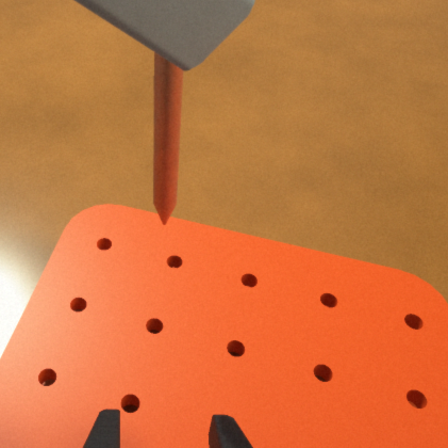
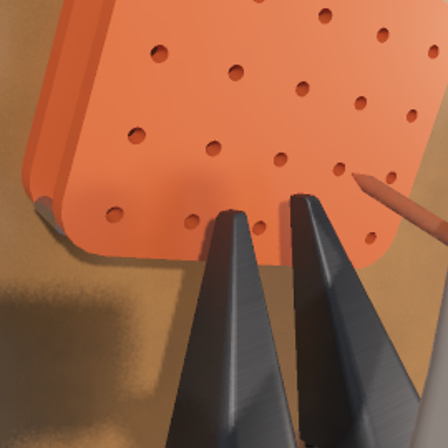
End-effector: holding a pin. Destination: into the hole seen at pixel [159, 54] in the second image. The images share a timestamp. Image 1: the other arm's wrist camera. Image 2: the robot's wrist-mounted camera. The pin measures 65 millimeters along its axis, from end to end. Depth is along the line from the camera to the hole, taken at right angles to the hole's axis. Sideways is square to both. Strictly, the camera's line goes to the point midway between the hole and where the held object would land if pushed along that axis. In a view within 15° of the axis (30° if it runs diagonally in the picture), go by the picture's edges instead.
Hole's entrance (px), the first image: (78, 304)
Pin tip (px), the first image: (164, 223)
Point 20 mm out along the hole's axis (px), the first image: (73, 263)
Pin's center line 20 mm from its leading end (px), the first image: (166, 152)
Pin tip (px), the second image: (352, 173)
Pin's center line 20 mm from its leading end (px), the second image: (400, 204)
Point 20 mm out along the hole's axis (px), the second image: (196, 75)
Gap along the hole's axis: 57 mm
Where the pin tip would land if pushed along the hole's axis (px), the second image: (237, 106)
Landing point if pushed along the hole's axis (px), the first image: (157, 359)
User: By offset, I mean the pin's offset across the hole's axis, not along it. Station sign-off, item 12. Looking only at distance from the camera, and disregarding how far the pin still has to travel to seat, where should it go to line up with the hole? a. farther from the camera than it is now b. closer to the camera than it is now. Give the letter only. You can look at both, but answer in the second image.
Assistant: b
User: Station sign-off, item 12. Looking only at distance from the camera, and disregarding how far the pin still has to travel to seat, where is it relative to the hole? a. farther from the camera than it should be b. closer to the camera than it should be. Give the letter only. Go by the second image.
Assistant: a
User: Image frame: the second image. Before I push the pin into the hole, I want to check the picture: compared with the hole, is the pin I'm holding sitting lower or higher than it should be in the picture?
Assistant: lower
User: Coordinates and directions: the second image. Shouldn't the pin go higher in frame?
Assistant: Yes
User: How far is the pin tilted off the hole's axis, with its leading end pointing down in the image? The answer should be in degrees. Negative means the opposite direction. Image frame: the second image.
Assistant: -1
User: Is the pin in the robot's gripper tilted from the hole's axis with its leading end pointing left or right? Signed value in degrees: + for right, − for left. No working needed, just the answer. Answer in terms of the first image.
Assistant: 1
